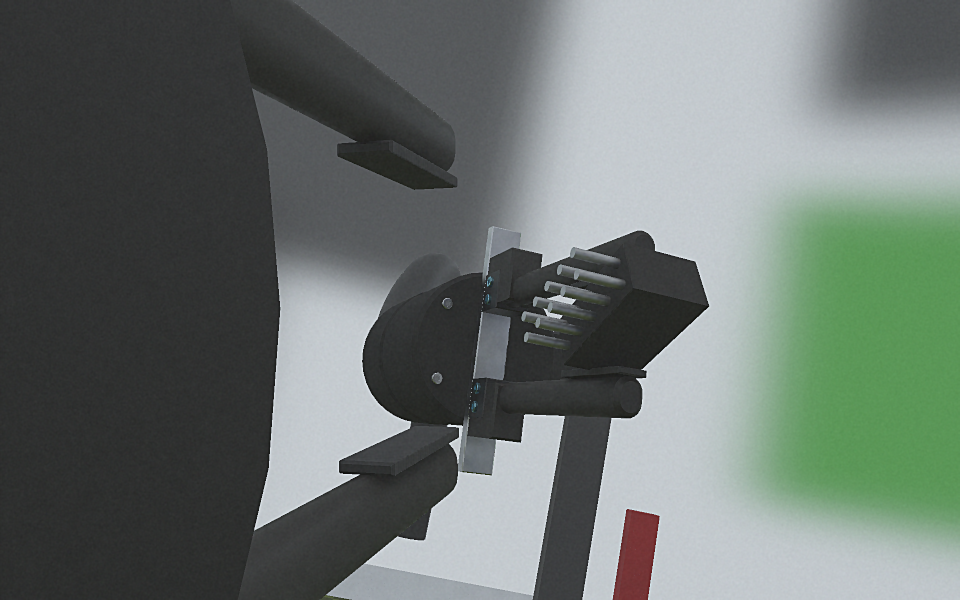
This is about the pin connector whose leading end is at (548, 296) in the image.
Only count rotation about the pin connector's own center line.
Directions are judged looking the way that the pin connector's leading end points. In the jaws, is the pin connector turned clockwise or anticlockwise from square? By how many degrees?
Clockwise, 29°
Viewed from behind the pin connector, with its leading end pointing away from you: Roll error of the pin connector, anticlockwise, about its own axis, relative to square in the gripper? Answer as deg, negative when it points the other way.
-29
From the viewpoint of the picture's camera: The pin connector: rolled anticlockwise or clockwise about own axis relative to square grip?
Anticlockwise
